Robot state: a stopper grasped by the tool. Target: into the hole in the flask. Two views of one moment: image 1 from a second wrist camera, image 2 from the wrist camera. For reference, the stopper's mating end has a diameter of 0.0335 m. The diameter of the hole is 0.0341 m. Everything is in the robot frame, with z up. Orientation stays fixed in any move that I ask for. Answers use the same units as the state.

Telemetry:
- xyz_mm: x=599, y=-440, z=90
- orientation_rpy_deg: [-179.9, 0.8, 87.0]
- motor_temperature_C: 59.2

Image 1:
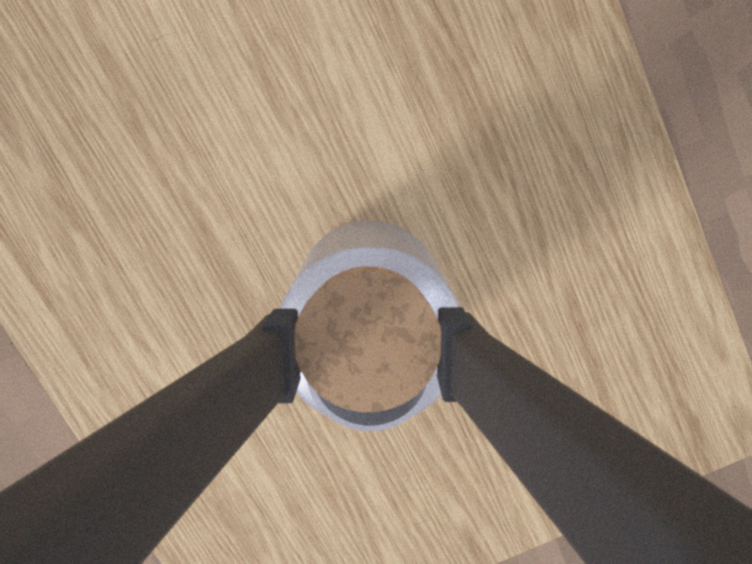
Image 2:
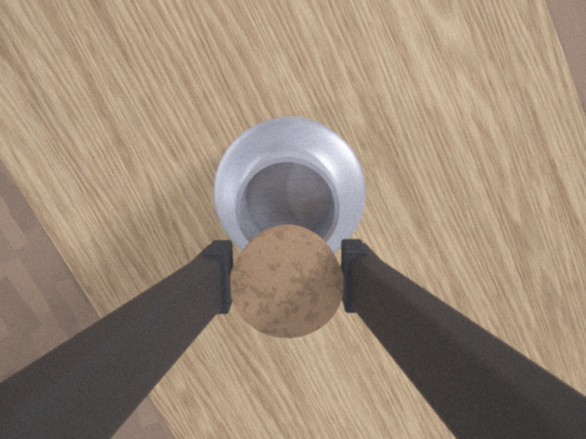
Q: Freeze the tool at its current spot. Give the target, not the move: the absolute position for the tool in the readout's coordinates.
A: x=599, y=-440, z=90
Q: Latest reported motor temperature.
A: 59.2 C
